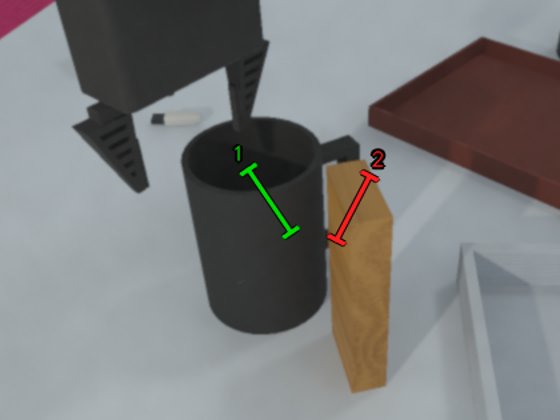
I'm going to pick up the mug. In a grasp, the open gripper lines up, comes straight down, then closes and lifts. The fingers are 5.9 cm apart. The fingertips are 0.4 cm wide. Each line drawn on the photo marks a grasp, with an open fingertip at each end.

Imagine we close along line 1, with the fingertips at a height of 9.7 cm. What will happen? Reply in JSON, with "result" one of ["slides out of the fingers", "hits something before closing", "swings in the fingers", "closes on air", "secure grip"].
{"result": "secure grip"}
